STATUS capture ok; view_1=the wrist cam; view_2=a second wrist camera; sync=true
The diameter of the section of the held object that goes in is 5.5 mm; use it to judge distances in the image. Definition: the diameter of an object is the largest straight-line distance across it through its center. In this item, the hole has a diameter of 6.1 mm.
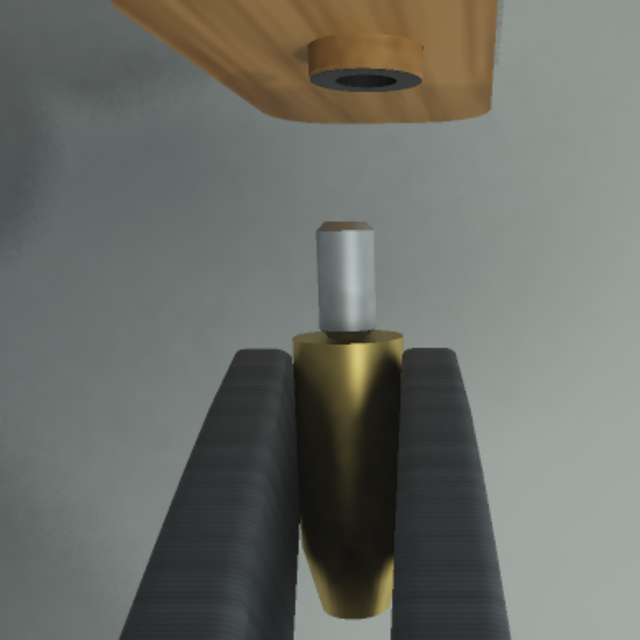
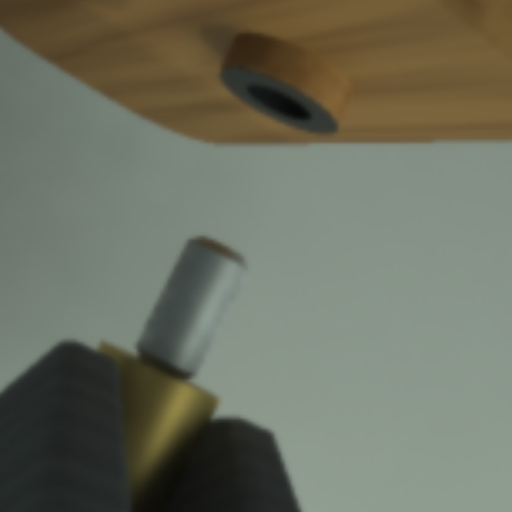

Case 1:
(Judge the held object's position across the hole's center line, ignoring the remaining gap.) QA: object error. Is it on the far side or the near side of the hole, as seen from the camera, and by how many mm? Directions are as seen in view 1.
Near side, 5 mm

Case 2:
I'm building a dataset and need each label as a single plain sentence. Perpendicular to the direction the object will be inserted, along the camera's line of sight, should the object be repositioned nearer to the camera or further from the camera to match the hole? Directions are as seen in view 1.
It should be repositioned further from the camera.

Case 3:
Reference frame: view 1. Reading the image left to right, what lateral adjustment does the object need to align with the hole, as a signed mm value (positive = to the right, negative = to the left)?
+2 mm

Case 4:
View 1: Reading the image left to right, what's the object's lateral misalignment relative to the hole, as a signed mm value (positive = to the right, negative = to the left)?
-2 mm

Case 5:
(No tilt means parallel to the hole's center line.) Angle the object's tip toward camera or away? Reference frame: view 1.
away

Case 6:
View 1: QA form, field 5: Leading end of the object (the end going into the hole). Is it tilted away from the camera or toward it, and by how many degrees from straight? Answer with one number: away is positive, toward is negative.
-3°
